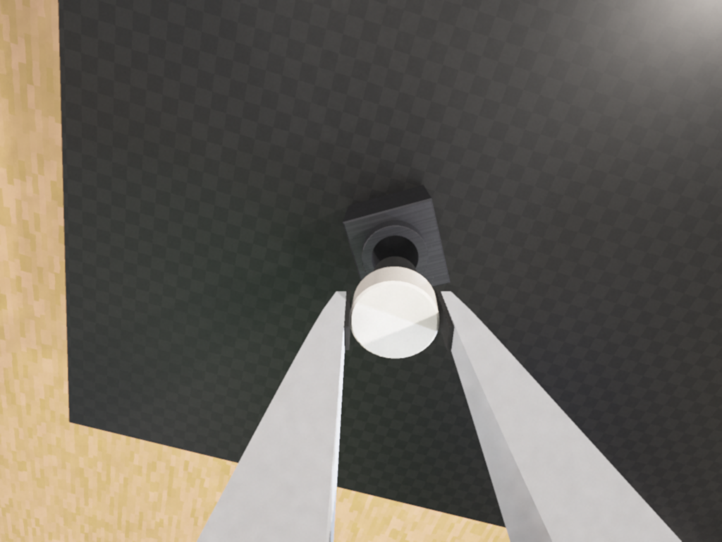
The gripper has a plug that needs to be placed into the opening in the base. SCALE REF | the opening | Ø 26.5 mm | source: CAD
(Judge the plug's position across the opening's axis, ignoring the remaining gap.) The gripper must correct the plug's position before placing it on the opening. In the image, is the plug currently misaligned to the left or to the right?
To the left

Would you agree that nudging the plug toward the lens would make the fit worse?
No

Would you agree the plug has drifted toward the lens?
No

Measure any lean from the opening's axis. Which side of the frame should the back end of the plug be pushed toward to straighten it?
Right

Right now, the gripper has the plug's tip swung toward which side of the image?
Right

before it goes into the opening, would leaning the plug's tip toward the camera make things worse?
yes
